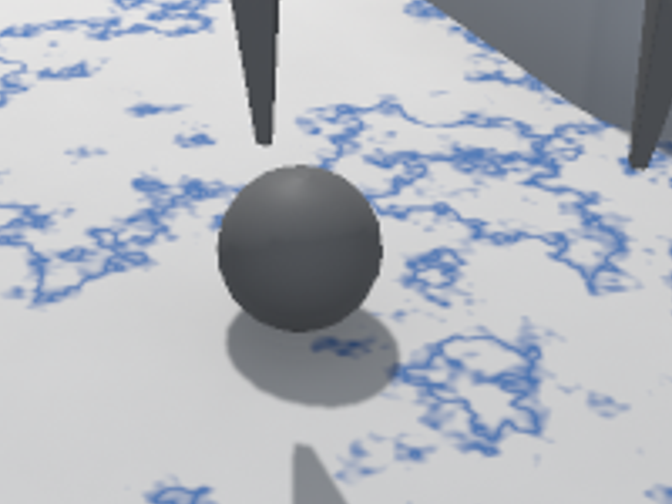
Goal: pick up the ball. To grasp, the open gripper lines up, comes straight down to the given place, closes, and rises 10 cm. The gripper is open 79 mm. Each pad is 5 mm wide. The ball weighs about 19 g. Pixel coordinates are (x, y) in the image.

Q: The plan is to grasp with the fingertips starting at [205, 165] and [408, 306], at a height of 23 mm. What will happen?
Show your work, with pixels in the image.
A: Way in: clear.
The fingers overlap it by 16 mm from their tips.
Width at the pads: 37 mm
Once gripped, the pads press on it about 10° from head-on.
Weight: about 19 g
Center of mass: [299, 248], 1 mm horizontally from the middle of where it's gripped
The pads can hold that.
Answer: It's held firmly, and lifts cleanly.
